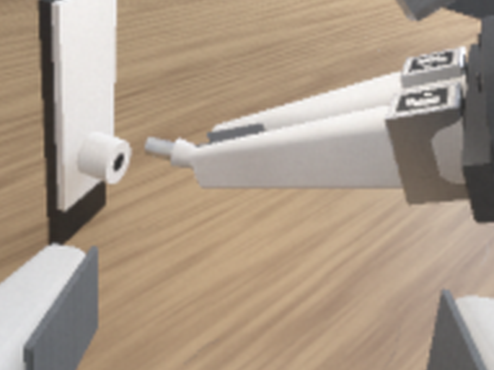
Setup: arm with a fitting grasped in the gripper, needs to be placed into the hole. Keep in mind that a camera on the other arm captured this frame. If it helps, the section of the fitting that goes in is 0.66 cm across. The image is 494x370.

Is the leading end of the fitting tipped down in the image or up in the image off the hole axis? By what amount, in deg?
Down, 4 deg
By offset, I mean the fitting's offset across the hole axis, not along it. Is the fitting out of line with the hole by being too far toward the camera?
Yes
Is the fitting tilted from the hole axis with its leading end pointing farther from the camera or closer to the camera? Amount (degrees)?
Unclear from this view: probably between 21 deg closer and 14 deg farther. A closer look or another angle would help.
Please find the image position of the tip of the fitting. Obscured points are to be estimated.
(147,145)
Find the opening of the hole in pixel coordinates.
(118,162)
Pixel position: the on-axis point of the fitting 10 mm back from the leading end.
(175,152)
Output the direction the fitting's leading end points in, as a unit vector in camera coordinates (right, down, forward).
[-0.95, -0.23, 0.20]
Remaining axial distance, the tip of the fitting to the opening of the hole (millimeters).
11 mm
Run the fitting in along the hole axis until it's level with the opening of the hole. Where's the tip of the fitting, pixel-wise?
(120,136)
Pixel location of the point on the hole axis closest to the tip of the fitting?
(145,172)
